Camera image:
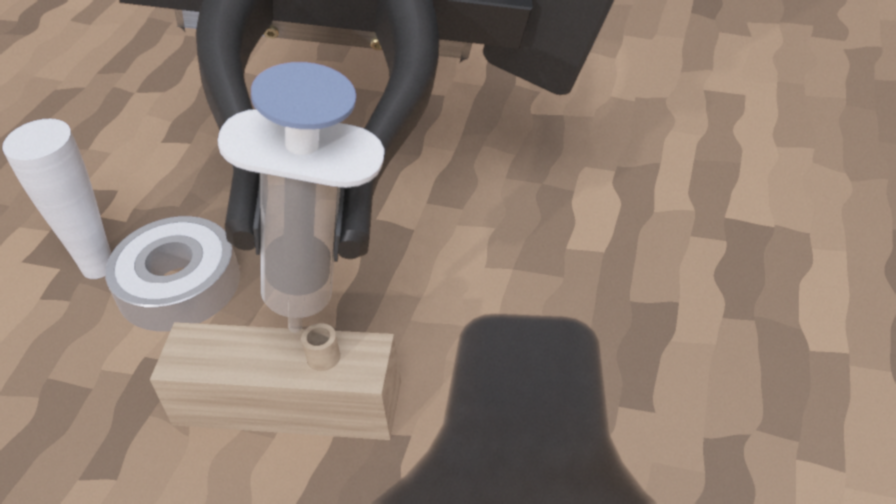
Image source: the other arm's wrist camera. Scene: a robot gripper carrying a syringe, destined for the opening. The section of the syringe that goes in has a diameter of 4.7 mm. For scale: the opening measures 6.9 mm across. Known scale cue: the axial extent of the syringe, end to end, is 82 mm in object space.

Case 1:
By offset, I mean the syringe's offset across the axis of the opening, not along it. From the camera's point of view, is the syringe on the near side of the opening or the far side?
The far side.

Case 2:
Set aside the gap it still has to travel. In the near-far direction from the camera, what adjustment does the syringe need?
Move it nearer the camera.

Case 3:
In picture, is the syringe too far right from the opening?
No

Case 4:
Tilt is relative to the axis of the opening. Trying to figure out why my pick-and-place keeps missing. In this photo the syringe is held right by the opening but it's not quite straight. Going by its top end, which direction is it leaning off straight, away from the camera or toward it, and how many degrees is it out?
Toward the camera, 3.7°

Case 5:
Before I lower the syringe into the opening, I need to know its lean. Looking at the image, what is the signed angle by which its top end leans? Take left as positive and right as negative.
-11.1°
